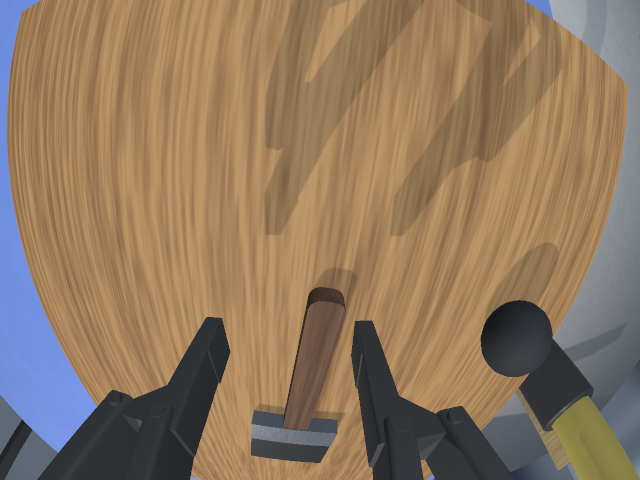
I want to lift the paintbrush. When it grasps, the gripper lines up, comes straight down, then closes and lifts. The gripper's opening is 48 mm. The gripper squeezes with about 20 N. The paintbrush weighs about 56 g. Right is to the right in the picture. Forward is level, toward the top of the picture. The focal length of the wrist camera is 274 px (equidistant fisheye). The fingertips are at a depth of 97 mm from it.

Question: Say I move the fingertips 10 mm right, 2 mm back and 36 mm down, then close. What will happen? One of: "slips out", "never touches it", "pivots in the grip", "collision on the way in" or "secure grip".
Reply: secure grip

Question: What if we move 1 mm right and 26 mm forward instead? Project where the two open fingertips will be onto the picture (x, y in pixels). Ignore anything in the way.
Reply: (216, 278) and (361, 280)

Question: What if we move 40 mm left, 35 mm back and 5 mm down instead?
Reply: (171, 372) and (261, 384)

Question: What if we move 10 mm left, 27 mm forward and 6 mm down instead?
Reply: (193, 267) and (326, 270)

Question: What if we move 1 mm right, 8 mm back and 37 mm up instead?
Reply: (209, 429) and (367, 436)

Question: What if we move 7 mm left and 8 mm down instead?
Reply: (214, 322) and (332, 326)

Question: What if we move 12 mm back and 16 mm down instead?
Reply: (240, 331) and (347, 333)
